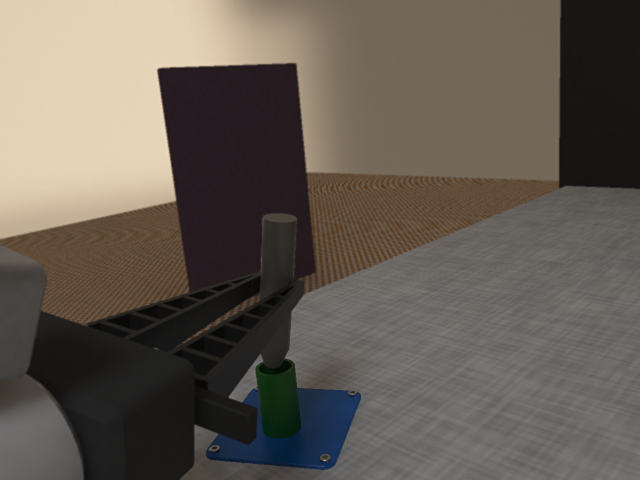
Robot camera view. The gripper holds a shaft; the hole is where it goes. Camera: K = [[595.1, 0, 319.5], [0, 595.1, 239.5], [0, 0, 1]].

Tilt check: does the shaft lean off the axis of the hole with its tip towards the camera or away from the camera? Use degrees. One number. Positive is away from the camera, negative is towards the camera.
+5
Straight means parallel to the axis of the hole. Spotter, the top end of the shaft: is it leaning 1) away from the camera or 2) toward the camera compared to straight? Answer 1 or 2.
2
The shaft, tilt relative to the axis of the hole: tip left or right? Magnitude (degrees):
left, 8°
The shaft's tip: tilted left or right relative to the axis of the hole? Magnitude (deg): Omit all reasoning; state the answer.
left, 8°
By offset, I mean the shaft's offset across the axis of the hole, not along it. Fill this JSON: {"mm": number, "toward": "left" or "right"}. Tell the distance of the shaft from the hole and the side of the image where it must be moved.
{"mm": 1.0, "toward": "right"}
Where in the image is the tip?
(272, 364)
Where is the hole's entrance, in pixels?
(275, 367)
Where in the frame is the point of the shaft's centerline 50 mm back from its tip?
(276, 281)
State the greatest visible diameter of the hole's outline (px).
33 px
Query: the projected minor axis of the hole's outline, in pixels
14 px
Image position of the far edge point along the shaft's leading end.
(272, 360)
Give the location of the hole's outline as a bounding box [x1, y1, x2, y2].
[258, 359, 291, 374]
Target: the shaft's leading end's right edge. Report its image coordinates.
(281, 364)
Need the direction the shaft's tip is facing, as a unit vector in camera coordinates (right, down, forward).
[-0.07, 0.95, 0.30]
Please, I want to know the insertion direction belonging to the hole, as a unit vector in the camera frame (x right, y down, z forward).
[0.09, 0.97, 0.24]
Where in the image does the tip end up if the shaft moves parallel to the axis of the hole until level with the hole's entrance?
(273, 368)
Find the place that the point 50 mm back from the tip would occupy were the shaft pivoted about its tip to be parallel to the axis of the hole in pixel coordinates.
(263, 280)
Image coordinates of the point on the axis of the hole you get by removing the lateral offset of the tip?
(274, 362)
